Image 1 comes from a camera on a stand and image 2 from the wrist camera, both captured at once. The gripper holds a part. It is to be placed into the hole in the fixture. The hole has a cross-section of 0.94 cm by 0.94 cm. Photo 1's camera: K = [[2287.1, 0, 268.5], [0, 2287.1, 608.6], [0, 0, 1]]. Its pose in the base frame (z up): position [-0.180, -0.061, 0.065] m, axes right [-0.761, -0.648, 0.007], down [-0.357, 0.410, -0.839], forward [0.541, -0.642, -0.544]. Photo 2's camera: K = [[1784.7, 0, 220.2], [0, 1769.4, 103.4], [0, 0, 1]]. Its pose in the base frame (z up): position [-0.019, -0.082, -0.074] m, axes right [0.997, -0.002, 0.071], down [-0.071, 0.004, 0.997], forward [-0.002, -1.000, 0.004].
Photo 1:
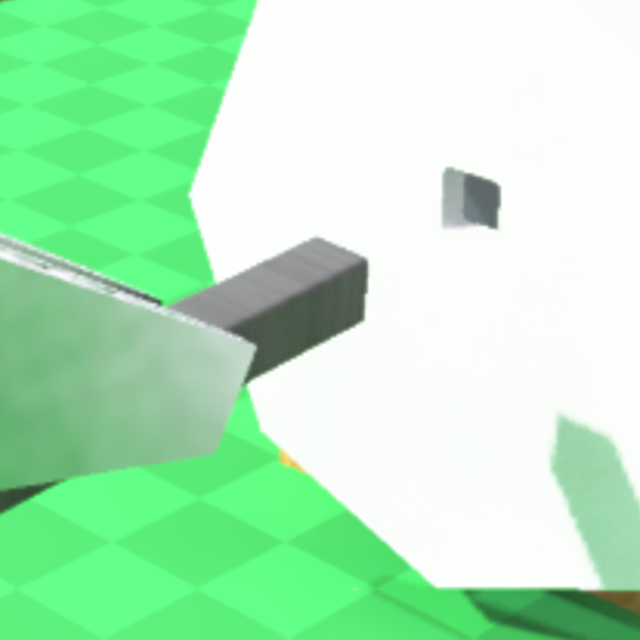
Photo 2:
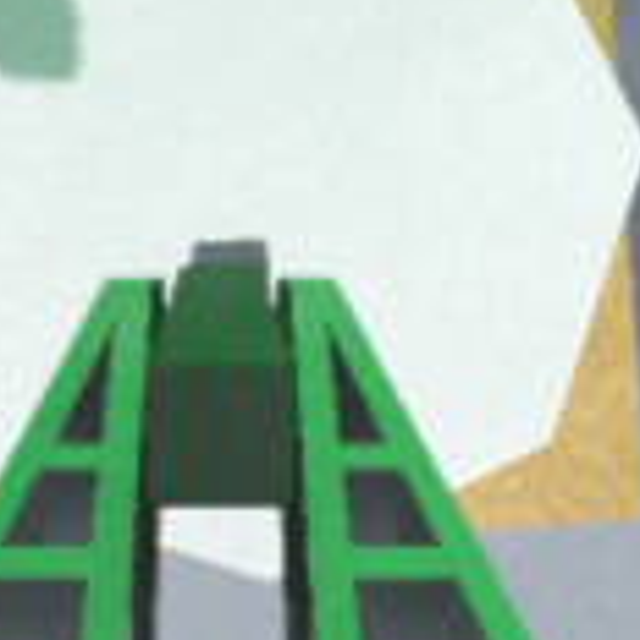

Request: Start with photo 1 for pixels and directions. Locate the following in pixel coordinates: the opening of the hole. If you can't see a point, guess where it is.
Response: (470, 207)
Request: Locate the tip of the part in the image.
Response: (340, 278)
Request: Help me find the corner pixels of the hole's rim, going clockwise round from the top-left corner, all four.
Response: (443, 164), (501, 182), (497, 250), (439, 231)
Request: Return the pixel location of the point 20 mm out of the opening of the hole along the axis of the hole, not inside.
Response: (375, 254)
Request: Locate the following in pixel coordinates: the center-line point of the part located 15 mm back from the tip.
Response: (261, 318)
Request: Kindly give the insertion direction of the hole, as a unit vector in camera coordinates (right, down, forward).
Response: [0.65, -0.41, 0.64]
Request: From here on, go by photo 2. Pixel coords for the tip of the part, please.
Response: (221, 308)
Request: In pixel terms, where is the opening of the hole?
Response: (231, 279)
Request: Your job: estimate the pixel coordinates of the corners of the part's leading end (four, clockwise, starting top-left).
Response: (181, 268), (261, 269), (261, 347), (181, 347)
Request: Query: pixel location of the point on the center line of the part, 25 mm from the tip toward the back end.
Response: (220, 342)
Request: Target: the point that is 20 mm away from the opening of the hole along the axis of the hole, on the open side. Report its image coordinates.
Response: (231, 298)
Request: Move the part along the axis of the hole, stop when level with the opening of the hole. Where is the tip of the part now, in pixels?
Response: (221, 279)
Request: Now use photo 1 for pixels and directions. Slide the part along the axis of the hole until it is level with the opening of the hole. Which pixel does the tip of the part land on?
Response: (477, 209)
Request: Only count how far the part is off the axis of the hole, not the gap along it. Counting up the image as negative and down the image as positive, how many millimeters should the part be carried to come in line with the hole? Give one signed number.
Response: -0.7 mm
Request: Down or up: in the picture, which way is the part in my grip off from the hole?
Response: down
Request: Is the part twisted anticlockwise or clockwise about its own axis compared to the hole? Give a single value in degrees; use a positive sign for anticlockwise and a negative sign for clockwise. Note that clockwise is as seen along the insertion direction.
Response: -4
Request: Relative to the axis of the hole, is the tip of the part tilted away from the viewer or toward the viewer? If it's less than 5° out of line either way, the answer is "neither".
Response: neither
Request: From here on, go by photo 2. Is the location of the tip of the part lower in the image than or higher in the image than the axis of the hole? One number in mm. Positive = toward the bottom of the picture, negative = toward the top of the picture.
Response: 0.1
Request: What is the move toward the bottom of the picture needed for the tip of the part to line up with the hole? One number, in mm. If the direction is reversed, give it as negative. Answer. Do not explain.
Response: -0.1
